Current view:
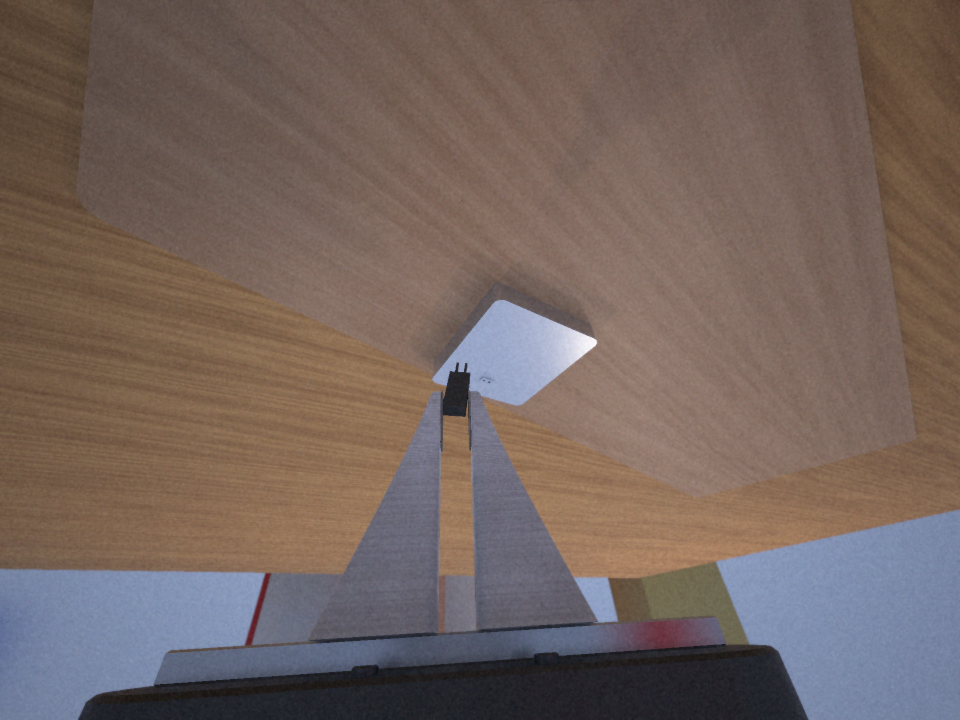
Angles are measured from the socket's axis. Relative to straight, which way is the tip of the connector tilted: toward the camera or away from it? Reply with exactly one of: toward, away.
away

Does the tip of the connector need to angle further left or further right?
Further left

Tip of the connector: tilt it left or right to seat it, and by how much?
Left by 5°

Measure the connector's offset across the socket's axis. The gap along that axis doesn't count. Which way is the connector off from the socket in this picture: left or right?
left

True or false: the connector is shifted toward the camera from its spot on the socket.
True

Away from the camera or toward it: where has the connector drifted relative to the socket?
Toward it

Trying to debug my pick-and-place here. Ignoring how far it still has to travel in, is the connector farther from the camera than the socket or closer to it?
Closer
